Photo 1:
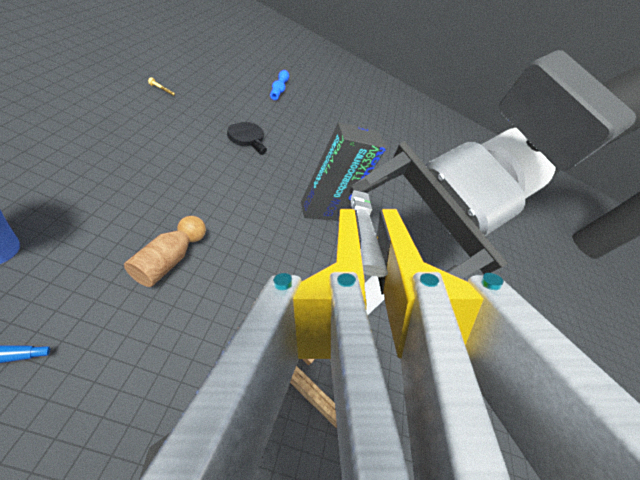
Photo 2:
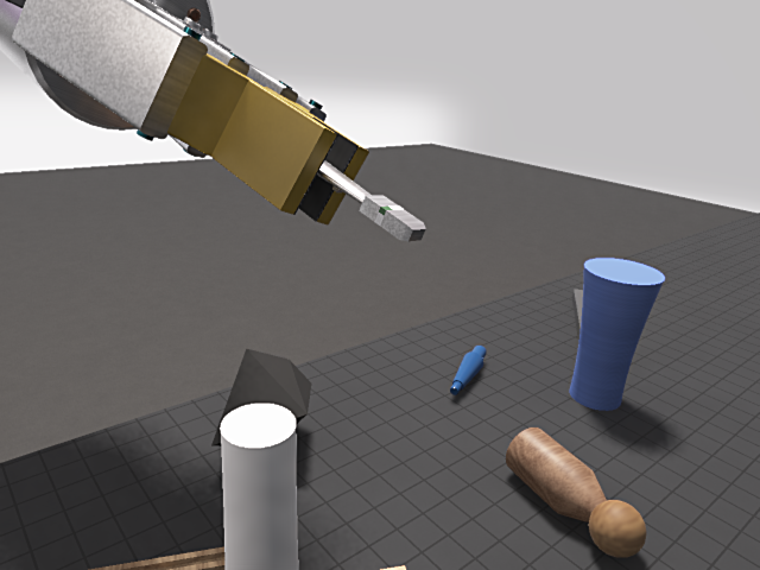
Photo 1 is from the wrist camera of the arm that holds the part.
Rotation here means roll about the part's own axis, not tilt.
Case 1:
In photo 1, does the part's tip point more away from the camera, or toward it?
away

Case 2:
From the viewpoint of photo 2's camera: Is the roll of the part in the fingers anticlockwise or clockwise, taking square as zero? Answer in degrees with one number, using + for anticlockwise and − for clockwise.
15

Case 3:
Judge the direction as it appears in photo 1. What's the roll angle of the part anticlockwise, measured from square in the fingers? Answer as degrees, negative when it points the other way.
-15
